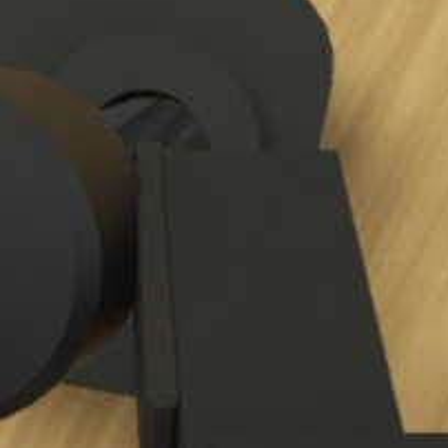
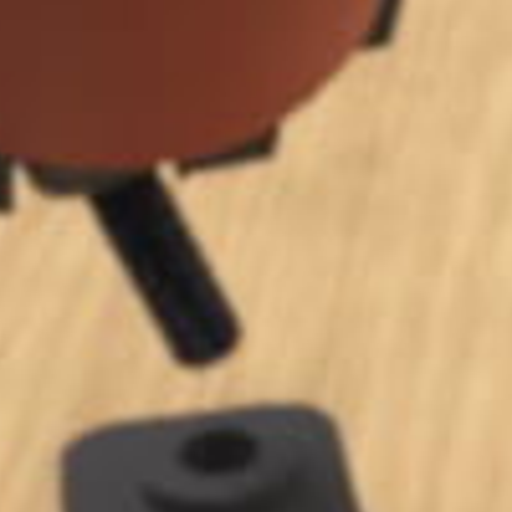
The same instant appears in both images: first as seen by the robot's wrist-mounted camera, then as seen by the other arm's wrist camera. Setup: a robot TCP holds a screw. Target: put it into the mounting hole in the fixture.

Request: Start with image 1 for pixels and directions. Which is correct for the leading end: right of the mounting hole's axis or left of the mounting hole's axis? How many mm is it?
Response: Right, 1 mm

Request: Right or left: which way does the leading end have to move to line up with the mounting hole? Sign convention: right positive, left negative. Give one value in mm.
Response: -1

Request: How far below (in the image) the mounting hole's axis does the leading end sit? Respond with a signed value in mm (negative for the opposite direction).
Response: 0

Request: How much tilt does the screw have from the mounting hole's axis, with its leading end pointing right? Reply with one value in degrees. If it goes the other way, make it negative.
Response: +19

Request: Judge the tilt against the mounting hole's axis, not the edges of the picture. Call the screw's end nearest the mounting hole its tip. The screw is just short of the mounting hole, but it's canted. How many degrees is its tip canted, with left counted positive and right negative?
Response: -19°

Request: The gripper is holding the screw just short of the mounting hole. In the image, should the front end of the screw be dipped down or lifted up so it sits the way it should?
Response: down

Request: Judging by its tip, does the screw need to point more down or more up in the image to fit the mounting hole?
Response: down

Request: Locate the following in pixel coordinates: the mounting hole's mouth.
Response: (144, 149)

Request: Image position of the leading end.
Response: (156, 156)

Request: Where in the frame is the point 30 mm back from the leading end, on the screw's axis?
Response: (45, 206)

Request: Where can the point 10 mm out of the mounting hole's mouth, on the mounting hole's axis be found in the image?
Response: (147, 154)

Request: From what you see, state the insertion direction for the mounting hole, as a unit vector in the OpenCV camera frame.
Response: [-0.04, -0.03, 1.00]

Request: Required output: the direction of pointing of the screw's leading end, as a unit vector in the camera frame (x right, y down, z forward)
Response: [0.30, -0.11, 0.95]

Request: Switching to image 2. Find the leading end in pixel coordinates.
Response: (209, 344)

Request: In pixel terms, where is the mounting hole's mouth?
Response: (219, 451)

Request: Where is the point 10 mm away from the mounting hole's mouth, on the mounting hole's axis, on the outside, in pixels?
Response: (212, 396)

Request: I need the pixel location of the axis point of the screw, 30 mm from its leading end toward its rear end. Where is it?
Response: (127, 195)

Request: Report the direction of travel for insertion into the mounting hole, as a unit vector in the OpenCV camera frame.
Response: [0.03, 0.90, 0.43]

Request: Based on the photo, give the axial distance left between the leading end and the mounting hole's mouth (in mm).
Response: 19 mm

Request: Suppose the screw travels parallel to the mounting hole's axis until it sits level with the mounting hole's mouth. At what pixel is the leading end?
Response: (221, 449)

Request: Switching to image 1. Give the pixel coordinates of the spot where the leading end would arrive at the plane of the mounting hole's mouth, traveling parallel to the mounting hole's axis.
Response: (148, 148)

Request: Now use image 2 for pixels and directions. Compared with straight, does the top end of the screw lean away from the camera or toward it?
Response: toward

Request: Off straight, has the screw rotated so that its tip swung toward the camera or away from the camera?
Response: Away from the camera
